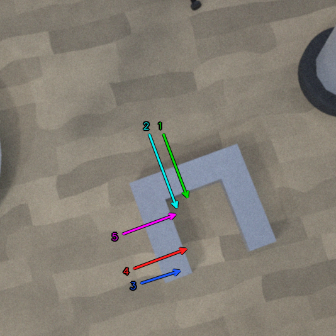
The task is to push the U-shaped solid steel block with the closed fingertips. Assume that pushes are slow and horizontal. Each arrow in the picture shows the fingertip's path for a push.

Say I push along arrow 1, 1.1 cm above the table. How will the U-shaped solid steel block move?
It slides, and turns counterclockwise by about 10° (seen from above).
